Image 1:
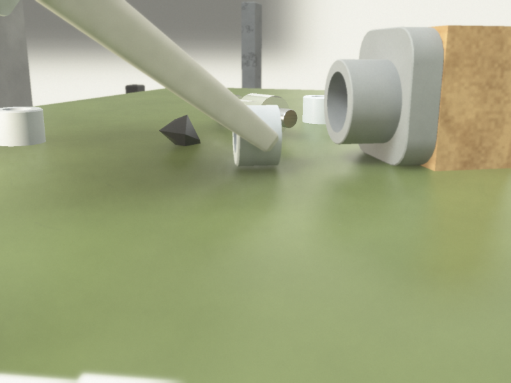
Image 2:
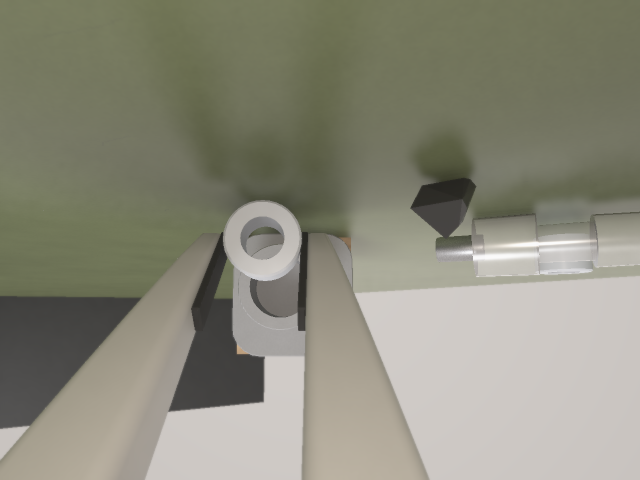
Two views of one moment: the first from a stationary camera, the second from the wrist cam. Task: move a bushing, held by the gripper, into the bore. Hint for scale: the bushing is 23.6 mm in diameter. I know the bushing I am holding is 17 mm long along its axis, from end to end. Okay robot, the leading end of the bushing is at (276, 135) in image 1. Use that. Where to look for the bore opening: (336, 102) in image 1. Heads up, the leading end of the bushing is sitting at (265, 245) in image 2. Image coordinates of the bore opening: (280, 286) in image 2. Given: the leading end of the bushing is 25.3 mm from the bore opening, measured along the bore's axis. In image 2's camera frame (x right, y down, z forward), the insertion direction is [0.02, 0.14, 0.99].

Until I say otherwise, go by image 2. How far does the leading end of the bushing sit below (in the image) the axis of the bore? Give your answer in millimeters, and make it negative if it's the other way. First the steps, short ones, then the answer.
Leading end at (265, 245), bore at (280, 286)
Gap along the axis ≈ 25.3 mm
Pushed straight in, it lands at (274, 255)
Its miss has a component of 31.2 px toward the top of the picture
Scale that way ≈ 2.54 px/mm
Offset = 31.2 / 2.54 = 12.3 mm
Answer: -12.3
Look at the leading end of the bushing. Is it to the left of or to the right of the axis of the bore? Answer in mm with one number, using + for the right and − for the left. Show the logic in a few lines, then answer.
Leading end at (265, 245), bore at (280, 286)
Gap along the axis ≈ 25.3 mm
Pushed straight in, it lands at (274, 255)
Its miss has a component of 7.0 px to the left
Scale that way ≈ 2.54 px/mm
Offset = 7.0 / 2.54 = 2.8 mm
Answer: -2.8
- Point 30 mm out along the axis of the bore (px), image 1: (263, 103)
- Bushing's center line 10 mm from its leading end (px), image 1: (251, 135)
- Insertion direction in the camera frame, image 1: [0.98, -0.04, 0.19]
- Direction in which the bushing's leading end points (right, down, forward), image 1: [0.99, -0.03, 0.12]
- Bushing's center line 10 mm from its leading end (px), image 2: (263, 241)
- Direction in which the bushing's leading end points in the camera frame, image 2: [-0.05, 0.14, 0.99]
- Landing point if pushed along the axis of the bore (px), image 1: (337, 133)
